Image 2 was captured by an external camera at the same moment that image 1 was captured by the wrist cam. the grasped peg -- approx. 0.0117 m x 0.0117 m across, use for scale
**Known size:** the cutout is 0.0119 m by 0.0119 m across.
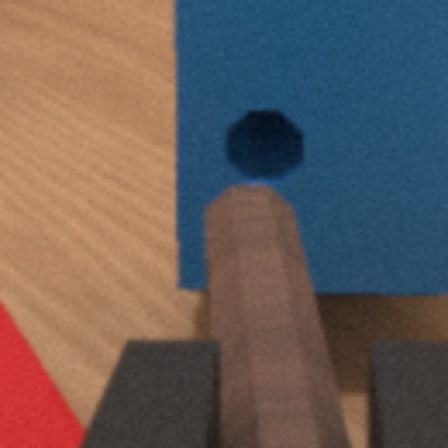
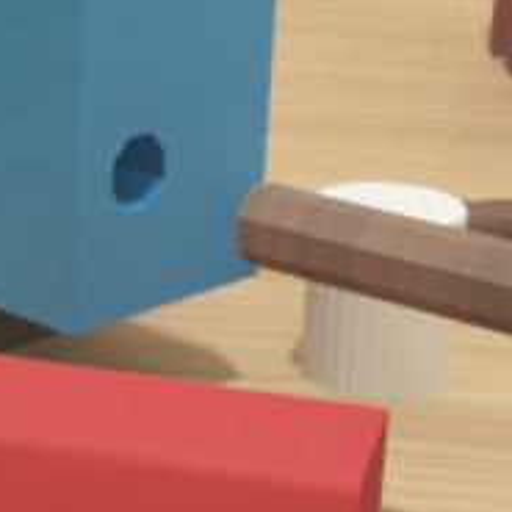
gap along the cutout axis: 25.7 mm
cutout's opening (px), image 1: x=264, y=147
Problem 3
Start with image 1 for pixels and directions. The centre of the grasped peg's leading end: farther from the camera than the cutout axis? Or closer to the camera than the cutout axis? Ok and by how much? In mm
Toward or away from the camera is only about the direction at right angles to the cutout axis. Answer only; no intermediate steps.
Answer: farther, 1.8 mm
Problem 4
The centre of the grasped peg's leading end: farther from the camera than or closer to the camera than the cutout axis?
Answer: farther
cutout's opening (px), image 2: x=139, y=171
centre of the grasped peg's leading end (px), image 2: x=258, y=222
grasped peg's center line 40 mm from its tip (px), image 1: x=272, y=386
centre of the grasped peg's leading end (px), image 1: x=248, y=226
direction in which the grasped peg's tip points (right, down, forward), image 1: [-0.08, -0.28, 0.96]
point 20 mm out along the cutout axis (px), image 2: x=236, y=201
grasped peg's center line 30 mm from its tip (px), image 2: x=436, y=268
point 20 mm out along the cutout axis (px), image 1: x=261, y=197
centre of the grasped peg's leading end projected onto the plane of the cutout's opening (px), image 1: x=255, y=158
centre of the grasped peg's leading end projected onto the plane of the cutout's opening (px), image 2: x=132, y=184
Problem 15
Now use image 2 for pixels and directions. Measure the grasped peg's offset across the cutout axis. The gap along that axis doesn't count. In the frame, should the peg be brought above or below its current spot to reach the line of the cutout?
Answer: Above
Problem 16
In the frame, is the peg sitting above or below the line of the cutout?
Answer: Below
